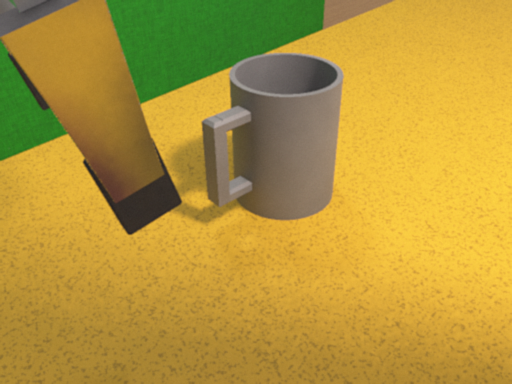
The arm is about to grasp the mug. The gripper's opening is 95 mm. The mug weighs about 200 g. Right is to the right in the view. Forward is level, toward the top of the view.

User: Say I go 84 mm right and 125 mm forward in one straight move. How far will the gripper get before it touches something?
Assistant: All the way
